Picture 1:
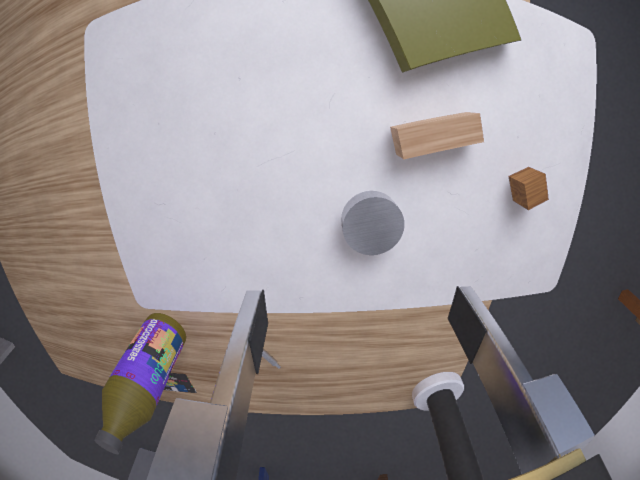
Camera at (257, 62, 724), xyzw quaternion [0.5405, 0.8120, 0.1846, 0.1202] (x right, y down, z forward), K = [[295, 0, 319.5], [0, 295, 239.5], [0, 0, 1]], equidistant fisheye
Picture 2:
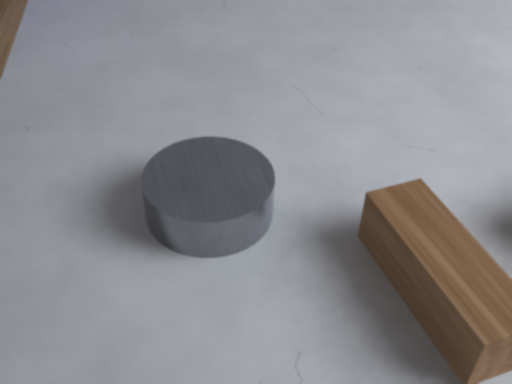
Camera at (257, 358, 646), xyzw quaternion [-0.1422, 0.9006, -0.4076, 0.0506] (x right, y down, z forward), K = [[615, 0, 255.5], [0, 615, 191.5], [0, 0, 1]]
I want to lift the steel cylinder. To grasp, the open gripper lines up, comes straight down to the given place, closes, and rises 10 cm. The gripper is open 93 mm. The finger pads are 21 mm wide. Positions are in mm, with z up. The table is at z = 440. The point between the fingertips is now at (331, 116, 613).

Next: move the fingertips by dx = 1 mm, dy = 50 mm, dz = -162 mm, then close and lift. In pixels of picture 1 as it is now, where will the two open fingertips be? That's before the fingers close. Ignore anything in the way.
(339, 220) and (427, 221)

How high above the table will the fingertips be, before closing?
11 mm

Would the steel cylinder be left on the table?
No.

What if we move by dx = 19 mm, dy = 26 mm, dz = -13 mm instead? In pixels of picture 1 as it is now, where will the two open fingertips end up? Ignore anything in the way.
(303, 331) and (457, 324)

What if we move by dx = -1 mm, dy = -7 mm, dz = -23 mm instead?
(261, 275) and (428, 273)
